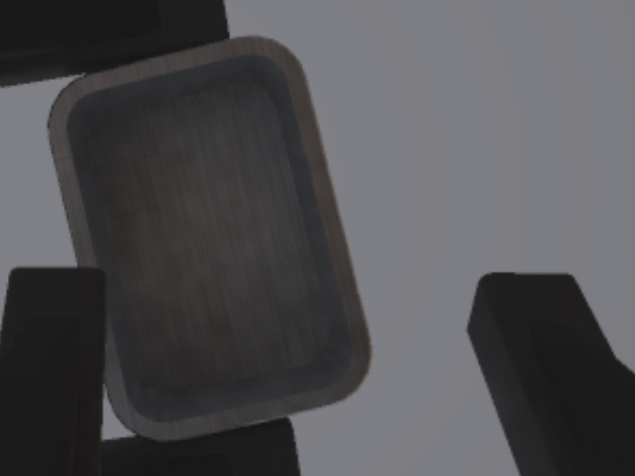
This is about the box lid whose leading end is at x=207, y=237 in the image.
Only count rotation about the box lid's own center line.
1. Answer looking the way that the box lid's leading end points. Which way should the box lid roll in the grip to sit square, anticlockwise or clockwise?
Anticlockwise

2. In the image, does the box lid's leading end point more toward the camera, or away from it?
Toward

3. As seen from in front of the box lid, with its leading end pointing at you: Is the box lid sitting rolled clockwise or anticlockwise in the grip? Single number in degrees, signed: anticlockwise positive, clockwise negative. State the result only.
4.3

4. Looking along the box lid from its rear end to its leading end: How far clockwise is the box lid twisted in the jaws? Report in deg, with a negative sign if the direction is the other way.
4.3
